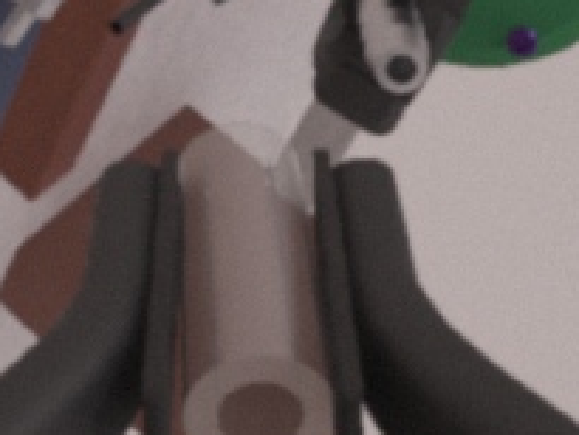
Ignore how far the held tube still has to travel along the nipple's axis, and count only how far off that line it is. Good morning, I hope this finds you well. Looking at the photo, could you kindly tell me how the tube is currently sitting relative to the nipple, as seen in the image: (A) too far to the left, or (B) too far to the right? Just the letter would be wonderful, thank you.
A

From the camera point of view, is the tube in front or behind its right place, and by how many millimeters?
Behind, 8.2 mm

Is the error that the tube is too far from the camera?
Yes

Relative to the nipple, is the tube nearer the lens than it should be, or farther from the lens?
Farther

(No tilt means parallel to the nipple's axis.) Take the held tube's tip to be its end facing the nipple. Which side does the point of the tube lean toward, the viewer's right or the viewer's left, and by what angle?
The viewer's left, 2°

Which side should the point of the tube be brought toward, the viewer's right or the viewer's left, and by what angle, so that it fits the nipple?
The viewer's right, 2°

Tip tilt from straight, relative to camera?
6° toward the camera.
